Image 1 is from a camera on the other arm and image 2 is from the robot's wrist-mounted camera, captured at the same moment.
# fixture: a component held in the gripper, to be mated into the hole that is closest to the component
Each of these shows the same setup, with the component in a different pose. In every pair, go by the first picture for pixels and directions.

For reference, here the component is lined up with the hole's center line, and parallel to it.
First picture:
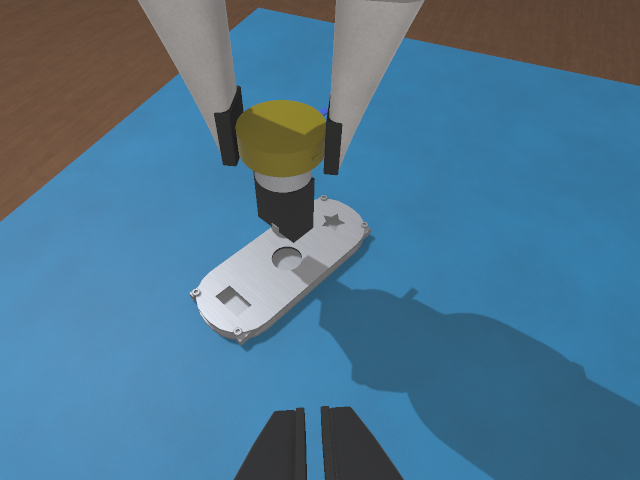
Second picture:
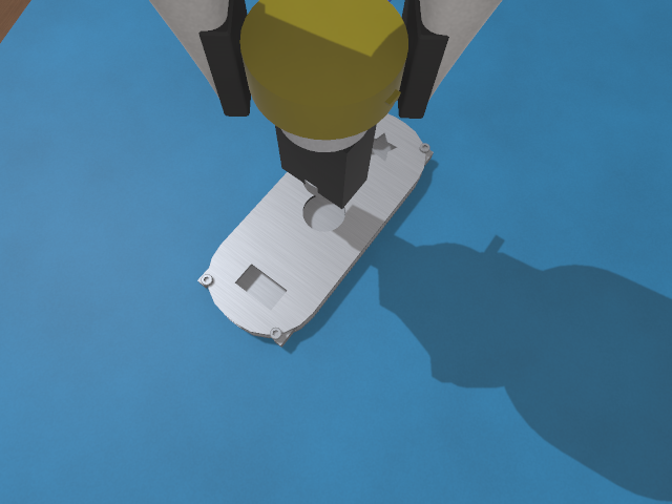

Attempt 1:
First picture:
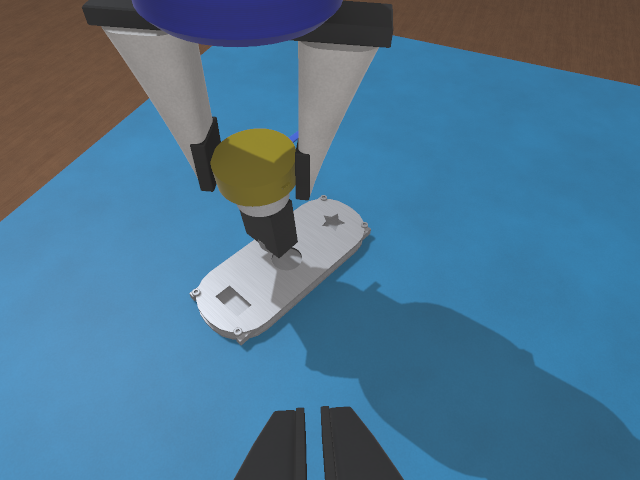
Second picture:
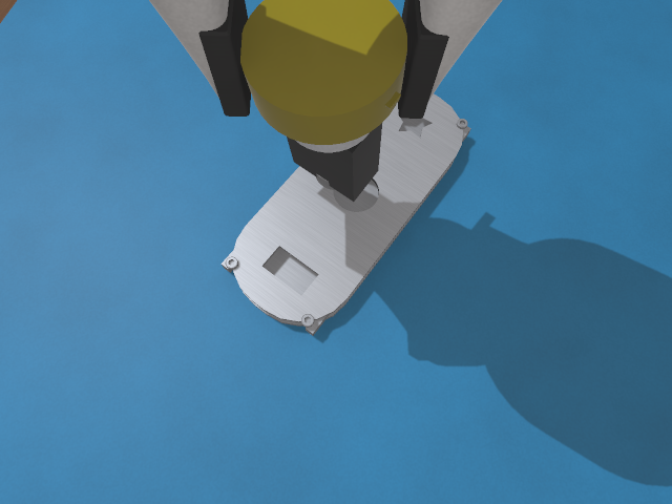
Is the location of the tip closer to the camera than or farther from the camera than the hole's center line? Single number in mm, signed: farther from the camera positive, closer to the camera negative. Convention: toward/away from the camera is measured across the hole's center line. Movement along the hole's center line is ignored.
+3.1

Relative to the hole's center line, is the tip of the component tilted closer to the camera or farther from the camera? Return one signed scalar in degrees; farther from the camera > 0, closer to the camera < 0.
+3.2

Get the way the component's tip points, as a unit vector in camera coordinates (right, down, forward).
[0.05, 0.59, 0.80]

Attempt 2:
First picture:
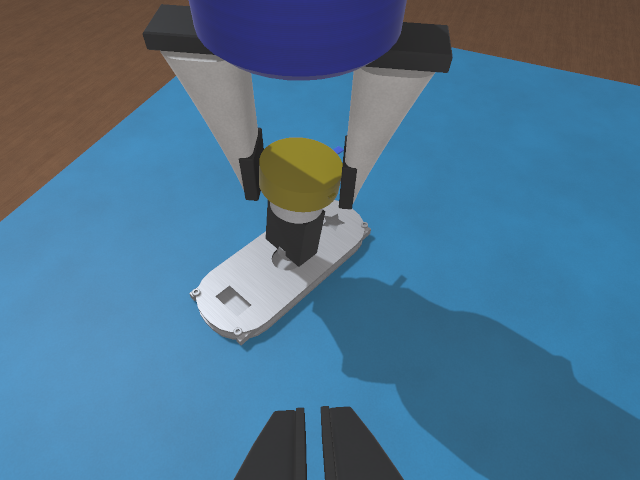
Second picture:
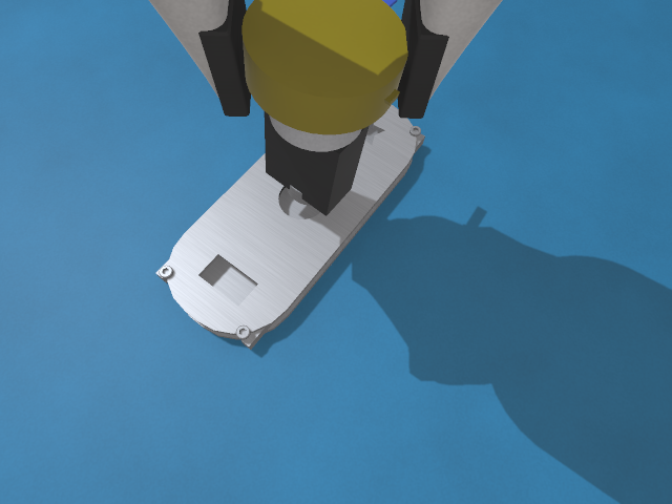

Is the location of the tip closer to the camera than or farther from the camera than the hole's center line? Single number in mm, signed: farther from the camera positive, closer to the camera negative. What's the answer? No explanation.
+0.2

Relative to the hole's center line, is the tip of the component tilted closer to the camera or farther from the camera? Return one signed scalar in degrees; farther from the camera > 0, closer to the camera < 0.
+0.9

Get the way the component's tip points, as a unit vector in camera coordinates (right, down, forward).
[-0.13, 0.63, 0.76]

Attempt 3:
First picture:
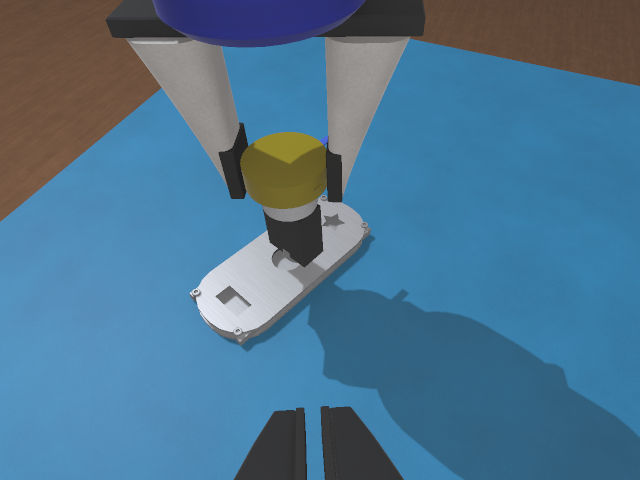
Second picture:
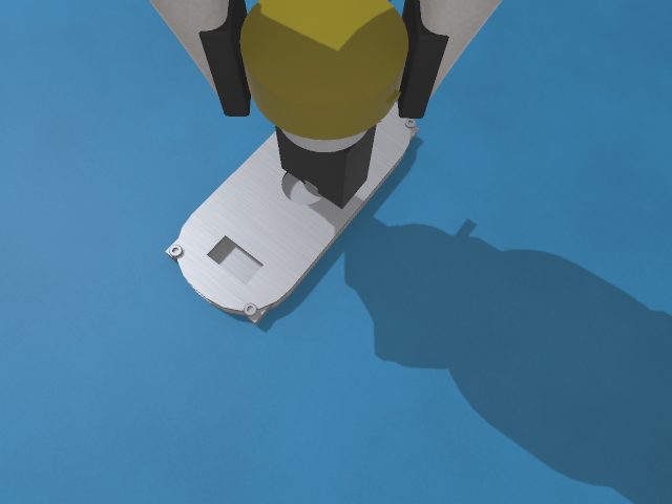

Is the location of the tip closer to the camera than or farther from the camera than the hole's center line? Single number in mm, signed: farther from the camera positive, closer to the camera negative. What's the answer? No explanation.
-5.9

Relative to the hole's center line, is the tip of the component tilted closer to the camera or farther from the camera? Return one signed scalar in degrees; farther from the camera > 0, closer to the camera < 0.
-0.8

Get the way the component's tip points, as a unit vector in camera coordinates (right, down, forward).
[0.05, 0.65, 0.76]

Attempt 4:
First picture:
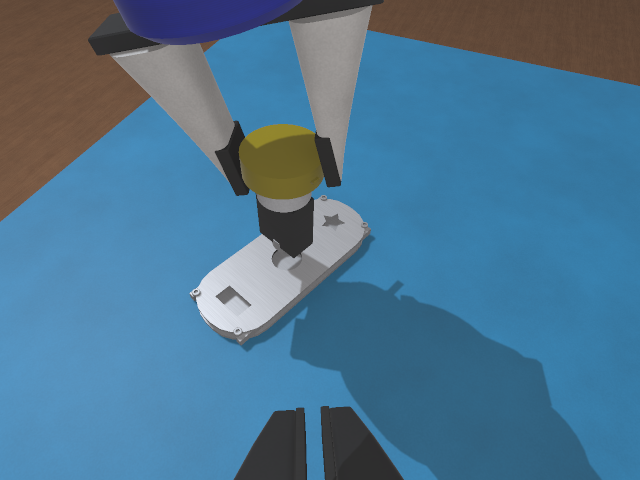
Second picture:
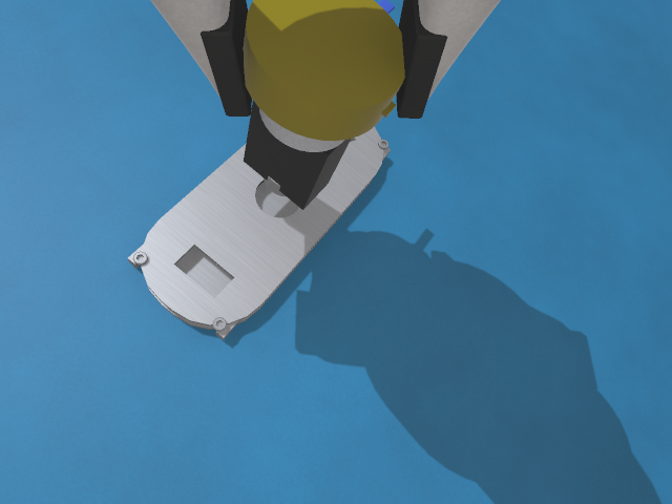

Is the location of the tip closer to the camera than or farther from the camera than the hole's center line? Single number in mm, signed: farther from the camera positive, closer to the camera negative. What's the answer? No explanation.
0.0

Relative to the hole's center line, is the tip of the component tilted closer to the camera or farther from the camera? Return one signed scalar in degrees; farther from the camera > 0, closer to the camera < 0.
+0.2

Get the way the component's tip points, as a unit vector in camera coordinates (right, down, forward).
[-0.03, 0.64, 0.77]
